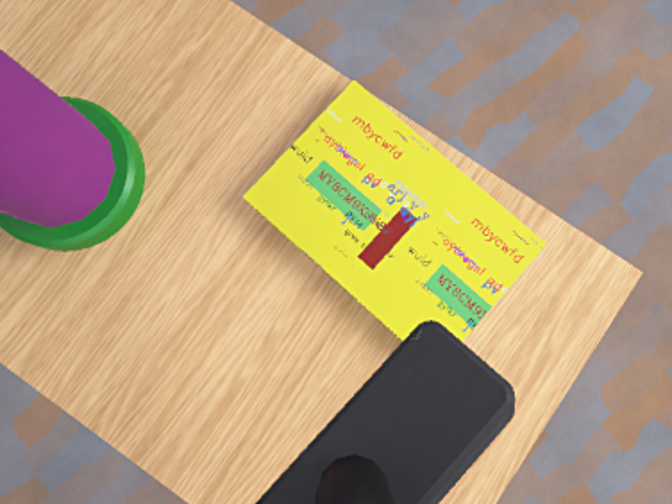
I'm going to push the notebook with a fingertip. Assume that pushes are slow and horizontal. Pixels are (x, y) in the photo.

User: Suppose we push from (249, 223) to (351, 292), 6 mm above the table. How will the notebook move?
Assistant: It slides along with almost no turn.
